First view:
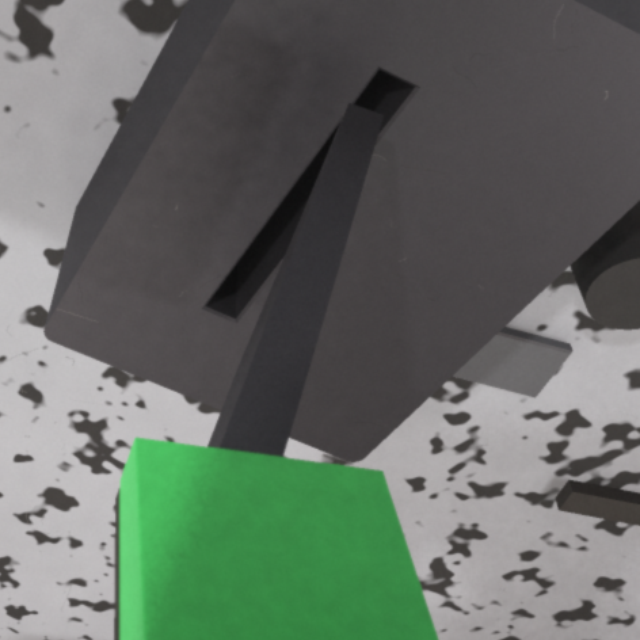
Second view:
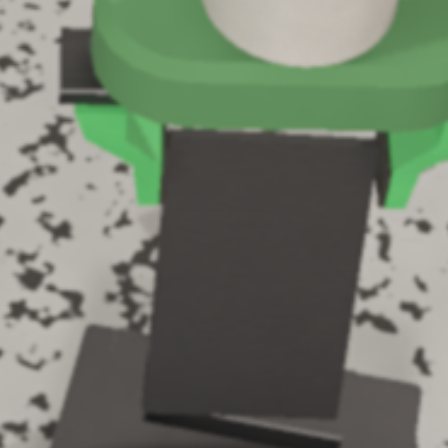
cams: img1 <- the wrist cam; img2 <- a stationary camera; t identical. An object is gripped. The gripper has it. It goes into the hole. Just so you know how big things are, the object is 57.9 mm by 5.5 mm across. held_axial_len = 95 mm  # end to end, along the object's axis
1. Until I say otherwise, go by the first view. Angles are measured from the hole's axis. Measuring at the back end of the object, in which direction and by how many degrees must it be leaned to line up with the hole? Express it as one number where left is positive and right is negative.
-12°
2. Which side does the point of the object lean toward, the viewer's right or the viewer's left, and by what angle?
The viewer's right, 12°
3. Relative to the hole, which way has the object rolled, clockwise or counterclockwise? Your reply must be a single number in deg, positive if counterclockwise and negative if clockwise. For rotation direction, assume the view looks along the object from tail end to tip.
13
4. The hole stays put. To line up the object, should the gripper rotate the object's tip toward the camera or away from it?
Rotate the tip 7° toward the camera.
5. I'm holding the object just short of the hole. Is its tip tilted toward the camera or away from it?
Away from the camera.
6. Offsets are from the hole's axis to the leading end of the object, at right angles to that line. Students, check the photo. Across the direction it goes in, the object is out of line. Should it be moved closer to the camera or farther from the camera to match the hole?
Closer
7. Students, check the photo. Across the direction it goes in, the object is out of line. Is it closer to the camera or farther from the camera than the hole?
Farther
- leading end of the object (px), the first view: [303, 253]
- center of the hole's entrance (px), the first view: [299, 210]
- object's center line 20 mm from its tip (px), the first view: [279, 322]
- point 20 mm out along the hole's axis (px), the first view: [303, 284]
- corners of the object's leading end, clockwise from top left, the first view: [349, 102], [384, 114], [266, 376], [239, 364]
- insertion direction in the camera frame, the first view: [0.13, -0.62, 0.77]
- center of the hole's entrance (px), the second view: [241, 429]
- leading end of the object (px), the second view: [239, 410]
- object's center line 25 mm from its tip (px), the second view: [248, 342]
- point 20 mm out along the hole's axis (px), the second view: [246, 388]
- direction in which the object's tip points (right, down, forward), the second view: [-0.10, 0.87, 0.48]
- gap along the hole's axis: 10 mm
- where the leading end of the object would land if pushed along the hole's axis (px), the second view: [236, 431]
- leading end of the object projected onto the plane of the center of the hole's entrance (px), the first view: [301, 217]
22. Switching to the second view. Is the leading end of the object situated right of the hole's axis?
no
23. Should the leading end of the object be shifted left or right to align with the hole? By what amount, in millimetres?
1 mm right
